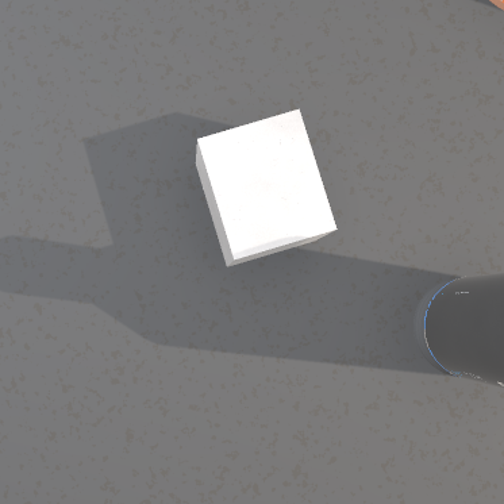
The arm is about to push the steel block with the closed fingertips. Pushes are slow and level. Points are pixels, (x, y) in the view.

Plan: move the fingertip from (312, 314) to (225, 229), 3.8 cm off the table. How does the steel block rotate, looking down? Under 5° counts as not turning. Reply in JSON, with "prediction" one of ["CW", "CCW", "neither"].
{"prediction": "CW"}
